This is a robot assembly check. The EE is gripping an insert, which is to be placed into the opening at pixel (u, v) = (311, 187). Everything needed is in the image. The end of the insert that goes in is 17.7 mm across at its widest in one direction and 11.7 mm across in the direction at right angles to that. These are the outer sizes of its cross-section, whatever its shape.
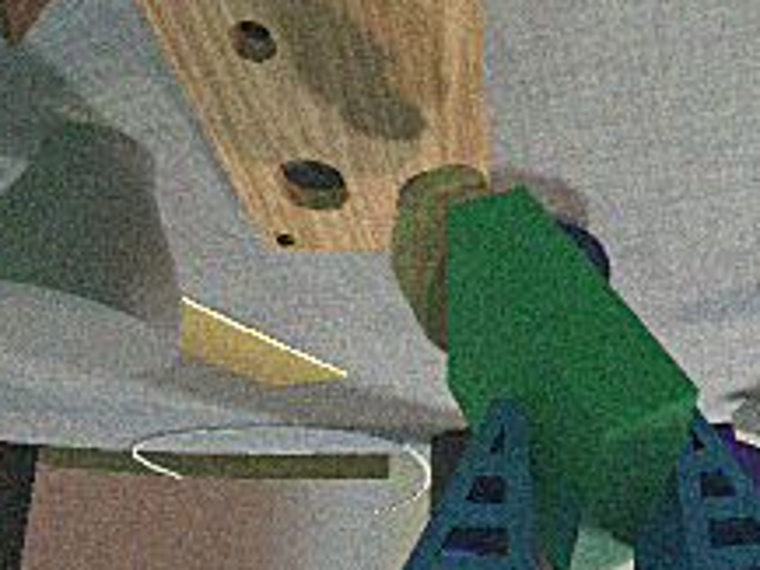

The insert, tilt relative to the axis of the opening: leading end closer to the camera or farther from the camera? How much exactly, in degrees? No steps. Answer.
26 degrees farther

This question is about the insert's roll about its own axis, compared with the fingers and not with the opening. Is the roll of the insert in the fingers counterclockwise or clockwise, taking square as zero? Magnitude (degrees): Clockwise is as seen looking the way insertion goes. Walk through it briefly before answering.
Across its leading end, its midline runs from [397, 215] to [453, 201]
Square in the fingers, that would run from [397, 213] to [453, 203]
So it's rolled about 5° counterclockwise
Final answer: 5 degrees counterclockwise

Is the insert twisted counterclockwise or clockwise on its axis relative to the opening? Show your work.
Across its leading end, its midline runs from [397, 215] to [453, 201]
Matched to the opening, that would run from [397, 219] to [452, 197]
So it's rolled about 8° clockwise
Final answer: Clockwise

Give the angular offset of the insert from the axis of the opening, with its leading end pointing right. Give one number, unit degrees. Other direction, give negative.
-20

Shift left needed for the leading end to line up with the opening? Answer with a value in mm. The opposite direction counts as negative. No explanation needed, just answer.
22.4

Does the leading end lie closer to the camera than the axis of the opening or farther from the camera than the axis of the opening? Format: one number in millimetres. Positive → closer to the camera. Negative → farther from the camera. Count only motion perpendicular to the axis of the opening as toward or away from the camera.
13.8

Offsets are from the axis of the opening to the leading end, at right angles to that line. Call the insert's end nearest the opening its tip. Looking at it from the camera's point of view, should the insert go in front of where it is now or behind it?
behind
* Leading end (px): [425, 208]
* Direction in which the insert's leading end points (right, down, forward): [-0.34, -0.49, 0.80]
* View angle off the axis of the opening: 59 degrees
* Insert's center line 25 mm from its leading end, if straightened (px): [422, 336]
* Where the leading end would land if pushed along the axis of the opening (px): [426, 158]
